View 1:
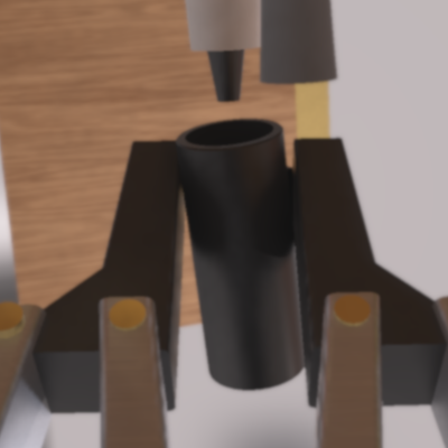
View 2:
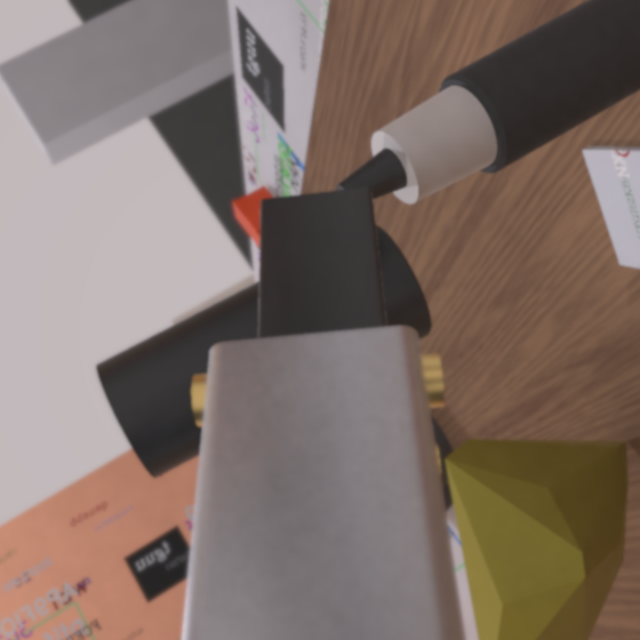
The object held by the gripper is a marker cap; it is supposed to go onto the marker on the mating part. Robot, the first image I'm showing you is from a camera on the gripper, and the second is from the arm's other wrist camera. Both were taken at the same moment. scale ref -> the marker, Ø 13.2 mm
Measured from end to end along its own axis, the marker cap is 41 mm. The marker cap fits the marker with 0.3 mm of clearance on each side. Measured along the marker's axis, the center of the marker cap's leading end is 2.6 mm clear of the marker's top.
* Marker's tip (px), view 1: [228, 100]
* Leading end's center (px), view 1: [229, 132]
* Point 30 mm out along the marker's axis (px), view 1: [237, 264]
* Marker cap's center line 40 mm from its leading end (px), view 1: [256, 358]
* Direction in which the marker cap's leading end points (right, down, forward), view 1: [-0.11, -0.94, -0.34]
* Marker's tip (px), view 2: [343, 196]
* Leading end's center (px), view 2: [400, 278]
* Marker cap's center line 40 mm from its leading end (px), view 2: [132, 417]
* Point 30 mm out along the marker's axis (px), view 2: [165, 296]
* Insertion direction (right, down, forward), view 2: [0.85, -0.49, 0.17]
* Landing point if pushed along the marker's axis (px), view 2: [416, 269]
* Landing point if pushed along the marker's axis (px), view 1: [228, 115]
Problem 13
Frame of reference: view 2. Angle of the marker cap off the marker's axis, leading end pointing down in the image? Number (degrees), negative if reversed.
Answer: 3
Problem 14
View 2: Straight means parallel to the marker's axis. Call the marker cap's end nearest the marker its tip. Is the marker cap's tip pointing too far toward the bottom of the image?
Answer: Yes
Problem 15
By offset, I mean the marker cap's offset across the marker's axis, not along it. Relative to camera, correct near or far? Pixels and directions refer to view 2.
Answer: Far
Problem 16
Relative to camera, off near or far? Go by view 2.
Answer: Near
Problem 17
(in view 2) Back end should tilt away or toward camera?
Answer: toward
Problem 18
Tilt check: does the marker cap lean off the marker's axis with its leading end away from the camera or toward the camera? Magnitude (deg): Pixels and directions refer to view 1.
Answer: Toward, 6°
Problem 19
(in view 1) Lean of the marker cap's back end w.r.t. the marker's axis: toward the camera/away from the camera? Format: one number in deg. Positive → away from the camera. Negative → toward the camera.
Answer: 6
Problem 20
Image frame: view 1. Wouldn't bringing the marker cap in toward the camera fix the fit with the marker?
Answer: No
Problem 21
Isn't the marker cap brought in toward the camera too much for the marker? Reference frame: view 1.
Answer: Yes
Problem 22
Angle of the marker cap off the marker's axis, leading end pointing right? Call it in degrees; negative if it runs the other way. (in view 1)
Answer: -4
